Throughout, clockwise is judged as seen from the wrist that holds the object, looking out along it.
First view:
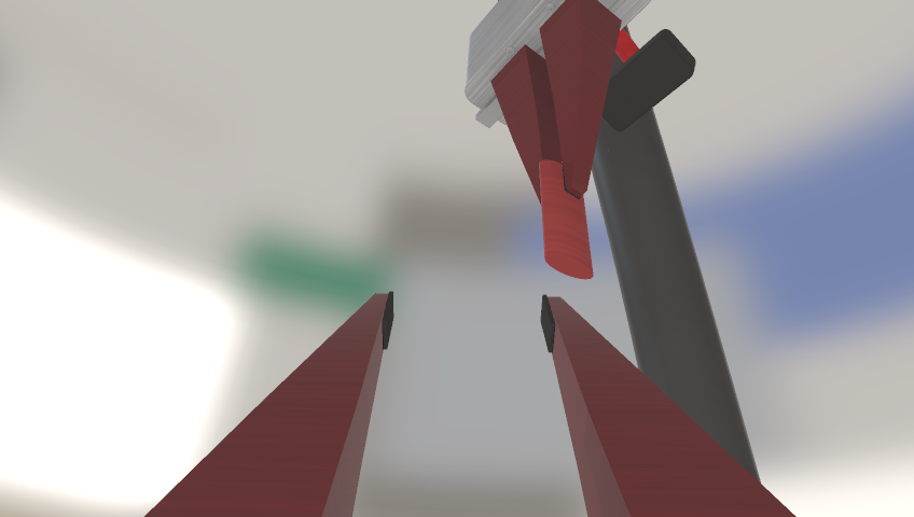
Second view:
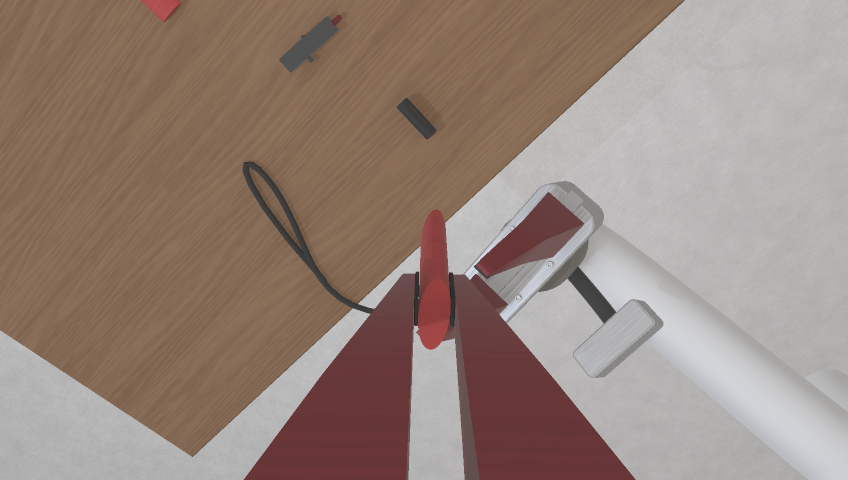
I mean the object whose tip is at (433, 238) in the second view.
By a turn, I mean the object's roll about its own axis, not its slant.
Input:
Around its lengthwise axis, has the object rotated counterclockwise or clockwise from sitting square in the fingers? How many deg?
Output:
4° clockwise
